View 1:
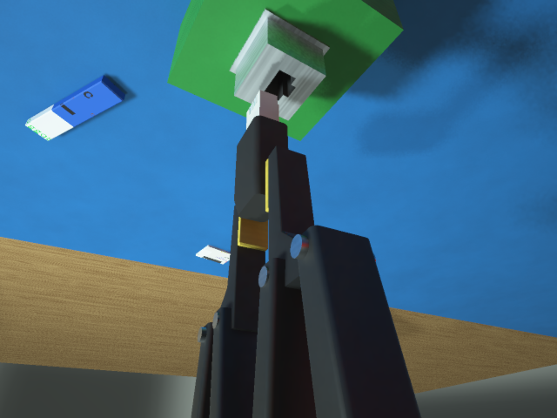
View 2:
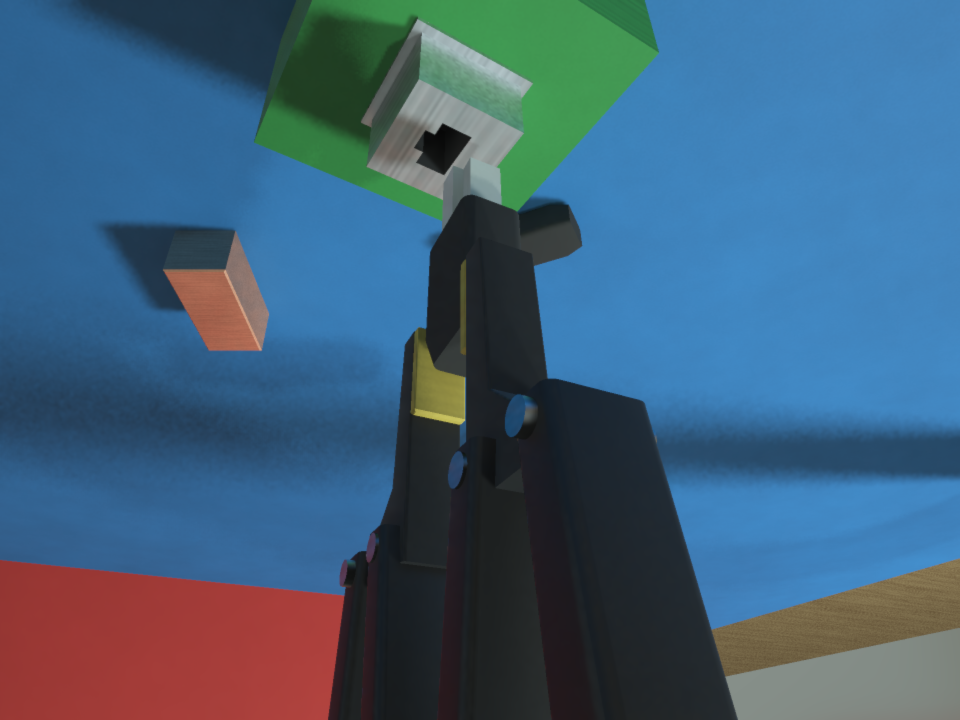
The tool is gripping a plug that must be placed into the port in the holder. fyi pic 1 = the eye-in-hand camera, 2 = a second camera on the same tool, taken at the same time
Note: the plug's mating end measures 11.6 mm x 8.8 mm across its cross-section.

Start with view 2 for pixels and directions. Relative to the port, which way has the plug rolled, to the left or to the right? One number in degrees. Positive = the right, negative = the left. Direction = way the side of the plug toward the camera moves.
-6

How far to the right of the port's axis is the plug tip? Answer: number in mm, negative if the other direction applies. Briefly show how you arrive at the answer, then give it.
Tip at [472, 183], port at [443, 150]
Gap along the axis ≈ 10.0 mm
Pushed straight in, it lands at [472, 150]
Its miss has a component of 29.2 px to the right
Scale that way ≈ 4.68 px/mm
Offset = 29.2 / 4.68 = 6.2 mm
=> 6.2

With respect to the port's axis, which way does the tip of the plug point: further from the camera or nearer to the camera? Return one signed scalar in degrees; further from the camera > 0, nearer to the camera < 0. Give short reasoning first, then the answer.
If it were straight, the plug would be seen about 42° from end-on
It's seen about 39° from end-on
Its tail end leans 42 - 39 = 3° nearer to the camera, so its tip points further from the camera
=> 3
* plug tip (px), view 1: [261, 103]
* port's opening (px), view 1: [278, 86]
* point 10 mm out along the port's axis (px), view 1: [279, 104]
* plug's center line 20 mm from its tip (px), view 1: [261, 147]
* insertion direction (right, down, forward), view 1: [-0.01, -0.83, 0.56]
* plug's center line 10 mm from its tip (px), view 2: [473, 216]
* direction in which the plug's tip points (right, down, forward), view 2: [-0.01, -0.80, 0.60]
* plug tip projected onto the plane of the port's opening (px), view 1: [262, 85]

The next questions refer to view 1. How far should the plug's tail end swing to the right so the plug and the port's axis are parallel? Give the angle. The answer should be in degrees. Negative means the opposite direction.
0
